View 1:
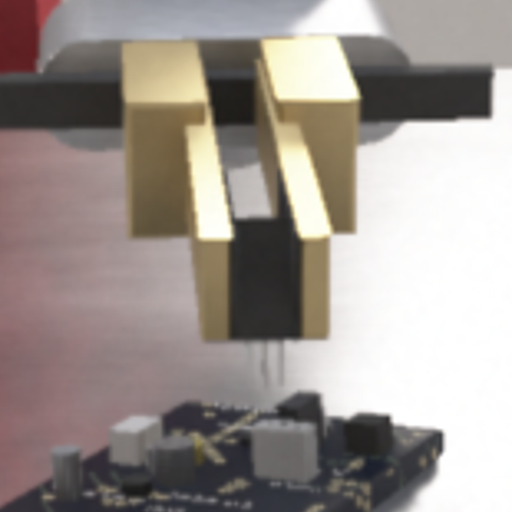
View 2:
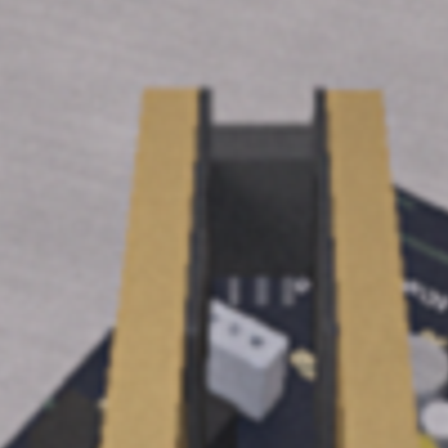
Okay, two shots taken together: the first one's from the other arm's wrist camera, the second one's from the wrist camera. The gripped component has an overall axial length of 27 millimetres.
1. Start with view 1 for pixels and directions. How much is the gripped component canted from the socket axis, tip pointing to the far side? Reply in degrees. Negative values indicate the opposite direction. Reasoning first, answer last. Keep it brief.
If it were straight, the gripped component would be seen about 74° from end-on
It's seen about 85° from end-on
Its back end leans 85 - 74 = 11° to the far side, so its tip points to the near side
=> -11
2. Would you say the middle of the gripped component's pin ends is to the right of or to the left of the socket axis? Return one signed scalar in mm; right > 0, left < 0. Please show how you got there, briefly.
Tip at [266, 387], socket at [283, 424]
Gap along the axis ≈ 5.9 mm
Pushed straight in, it lands at [268, 423]
Its miss has a component of 15.0 px left
Scale that way ≈ 6.26 px/mm
Offset = 15.0 / 6.26 = 2.4 mm
=> -2.4
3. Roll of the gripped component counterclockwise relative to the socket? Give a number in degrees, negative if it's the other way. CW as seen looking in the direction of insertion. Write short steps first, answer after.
Across its tip, its midline runs from [248, 387] to [284, 386]
Matched to the socket, that would run from [250, 386] to [282, 387]
So it's rolled about 32° counterclockwise
=> 32
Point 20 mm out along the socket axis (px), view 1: [276, 302]
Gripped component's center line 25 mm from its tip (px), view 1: [262, 230]
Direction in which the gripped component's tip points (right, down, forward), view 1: [0.02, 1.00, -0.05]
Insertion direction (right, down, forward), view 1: [0.06, 0.99, 0.15]
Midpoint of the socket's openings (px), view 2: [234, 329]
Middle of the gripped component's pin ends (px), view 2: [261, 301]
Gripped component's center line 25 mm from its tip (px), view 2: [262, 154]
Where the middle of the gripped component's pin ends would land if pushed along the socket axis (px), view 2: [258, 341]
